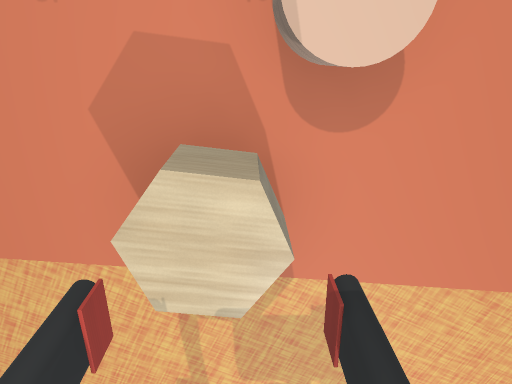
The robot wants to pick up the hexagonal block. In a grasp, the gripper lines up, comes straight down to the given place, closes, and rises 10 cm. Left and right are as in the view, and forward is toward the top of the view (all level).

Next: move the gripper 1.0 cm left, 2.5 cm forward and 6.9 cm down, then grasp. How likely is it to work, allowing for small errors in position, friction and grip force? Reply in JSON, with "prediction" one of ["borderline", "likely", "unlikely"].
{"prediction": "borderline"}

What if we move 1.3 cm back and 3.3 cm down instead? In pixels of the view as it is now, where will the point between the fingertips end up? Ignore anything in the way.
[225, 278]

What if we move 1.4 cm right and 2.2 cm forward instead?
[262, 241]

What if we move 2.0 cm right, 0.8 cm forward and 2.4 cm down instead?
[278, 244]

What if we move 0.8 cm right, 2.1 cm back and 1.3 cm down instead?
[246, 329]

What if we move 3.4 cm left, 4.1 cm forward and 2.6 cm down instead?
[116, 152]

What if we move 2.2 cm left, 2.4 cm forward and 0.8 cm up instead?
[125, 253]
